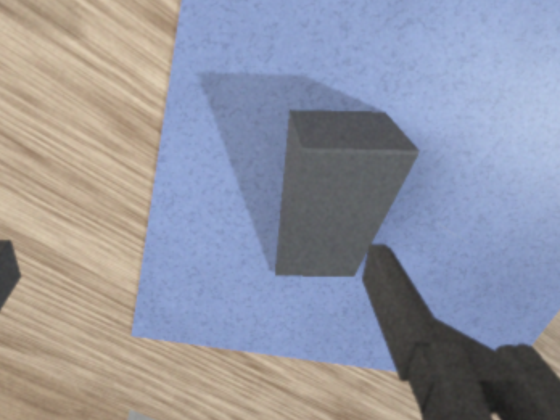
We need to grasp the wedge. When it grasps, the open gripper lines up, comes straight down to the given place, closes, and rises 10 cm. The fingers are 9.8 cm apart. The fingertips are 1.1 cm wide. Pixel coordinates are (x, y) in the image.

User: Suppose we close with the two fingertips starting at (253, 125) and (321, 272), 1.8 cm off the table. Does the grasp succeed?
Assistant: No
